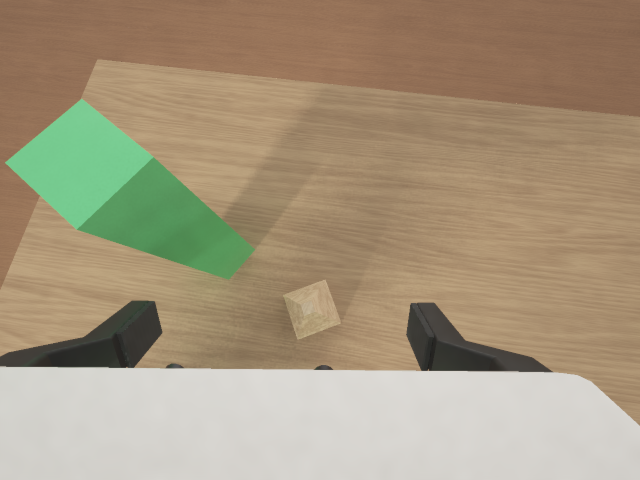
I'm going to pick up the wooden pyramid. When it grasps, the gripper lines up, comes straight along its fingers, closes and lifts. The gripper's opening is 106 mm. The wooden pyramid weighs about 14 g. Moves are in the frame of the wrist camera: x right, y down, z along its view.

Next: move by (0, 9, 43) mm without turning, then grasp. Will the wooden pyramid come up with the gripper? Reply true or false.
true
